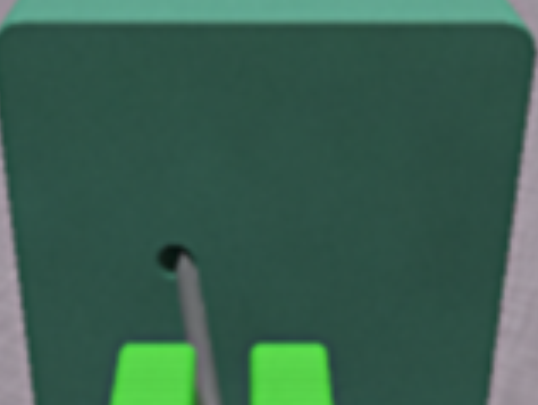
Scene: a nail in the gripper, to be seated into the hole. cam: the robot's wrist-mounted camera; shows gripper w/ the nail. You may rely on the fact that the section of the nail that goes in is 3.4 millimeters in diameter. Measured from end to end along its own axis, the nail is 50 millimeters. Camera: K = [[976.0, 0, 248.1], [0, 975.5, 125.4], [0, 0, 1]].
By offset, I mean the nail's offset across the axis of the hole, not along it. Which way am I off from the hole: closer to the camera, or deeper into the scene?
Closer to the camera.
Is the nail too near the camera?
Yes
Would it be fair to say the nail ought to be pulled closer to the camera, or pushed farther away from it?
pushed
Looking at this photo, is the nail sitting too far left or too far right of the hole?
It's sitting too far right.
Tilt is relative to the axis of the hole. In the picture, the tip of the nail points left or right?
left
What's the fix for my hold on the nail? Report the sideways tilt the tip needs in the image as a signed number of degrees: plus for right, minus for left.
9°
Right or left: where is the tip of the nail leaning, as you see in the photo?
left
